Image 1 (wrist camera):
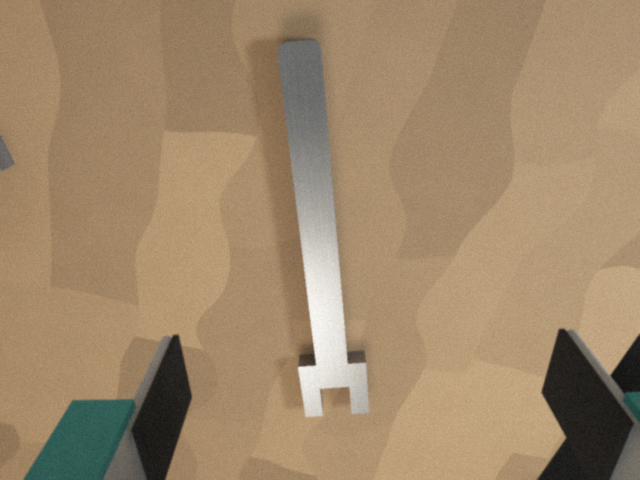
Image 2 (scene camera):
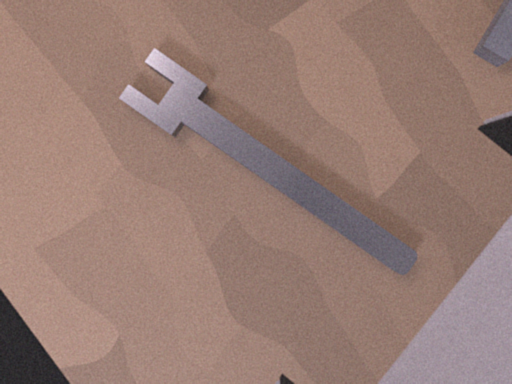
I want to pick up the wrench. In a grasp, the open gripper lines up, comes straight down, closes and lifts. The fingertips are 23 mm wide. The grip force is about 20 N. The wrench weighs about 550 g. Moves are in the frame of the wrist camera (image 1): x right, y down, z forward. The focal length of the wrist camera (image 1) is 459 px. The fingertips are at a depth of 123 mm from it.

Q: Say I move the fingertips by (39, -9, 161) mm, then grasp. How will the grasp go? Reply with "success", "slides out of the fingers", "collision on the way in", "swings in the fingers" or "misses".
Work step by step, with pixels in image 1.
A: Open fingertips: (324, 279) and (482, 277)
Their height above the table: 4 mm
Way in: a finger hits the wrench at (323, 301).
Answer: collision on the way in
